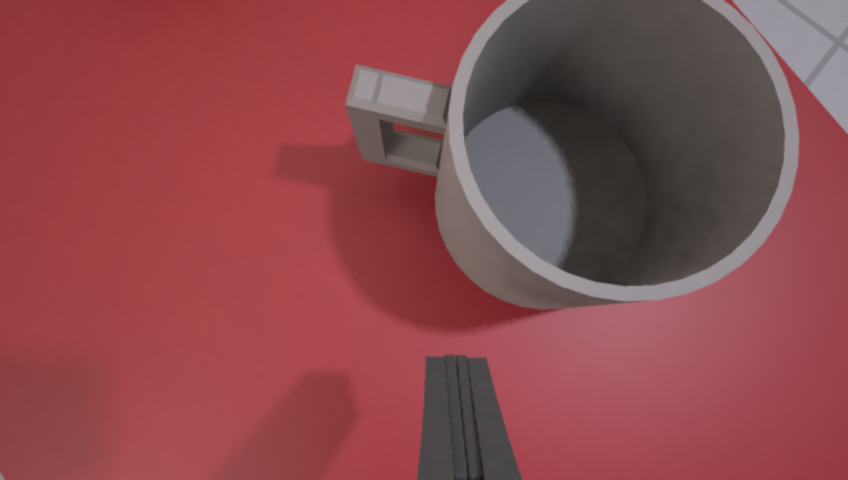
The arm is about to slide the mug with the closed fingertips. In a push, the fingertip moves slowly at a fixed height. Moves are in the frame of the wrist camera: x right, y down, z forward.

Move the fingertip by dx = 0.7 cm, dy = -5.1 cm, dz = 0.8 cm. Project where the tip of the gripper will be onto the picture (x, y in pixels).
(478, 173)

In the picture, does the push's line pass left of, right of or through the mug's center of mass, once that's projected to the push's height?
Left of it

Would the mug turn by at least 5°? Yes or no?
Yes

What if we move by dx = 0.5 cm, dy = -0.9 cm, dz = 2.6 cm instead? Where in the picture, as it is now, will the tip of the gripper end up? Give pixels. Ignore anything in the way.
(465, 330)

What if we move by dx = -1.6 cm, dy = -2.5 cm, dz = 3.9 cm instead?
(396, 269)

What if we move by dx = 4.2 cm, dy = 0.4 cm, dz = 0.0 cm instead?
(631, 402)

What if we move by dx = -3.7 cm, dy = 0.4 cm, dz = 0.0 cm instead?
(297, 401)

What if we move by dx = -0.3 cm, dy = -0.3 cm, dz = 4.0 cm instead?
(436, 341)

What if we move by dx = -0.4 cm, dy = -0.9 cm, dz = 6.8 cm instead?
(432, 310)

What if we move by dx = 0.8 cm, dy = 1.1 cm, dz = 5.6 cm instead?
(468, 374)

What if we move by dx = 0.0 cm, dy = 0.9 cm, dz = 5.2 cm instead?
(445, 368)
